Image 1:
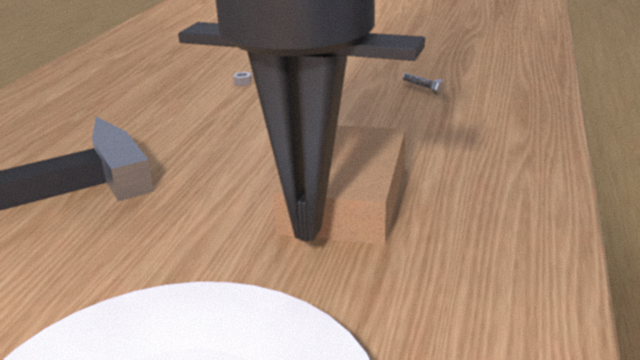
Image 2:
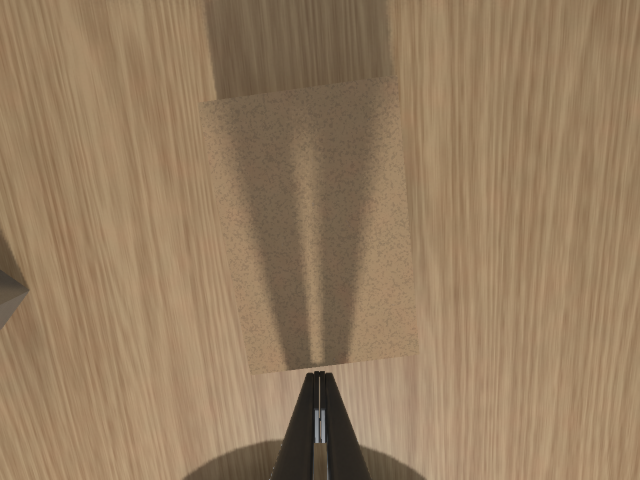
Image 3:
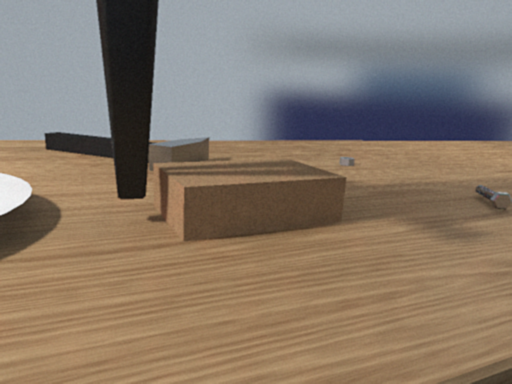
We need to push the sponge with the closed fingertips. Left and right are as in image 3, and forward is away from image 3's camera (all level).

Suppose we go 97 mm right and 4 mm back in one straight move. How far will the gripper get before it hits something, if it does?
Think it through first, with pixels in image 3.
Path of the gripper's tip: [131, 196] to [294, 207]
Height above the table: 15 mm to 15 mm
After 12 mm, a finger hits the sponge at [164, 170].
Answer: About 12 mm
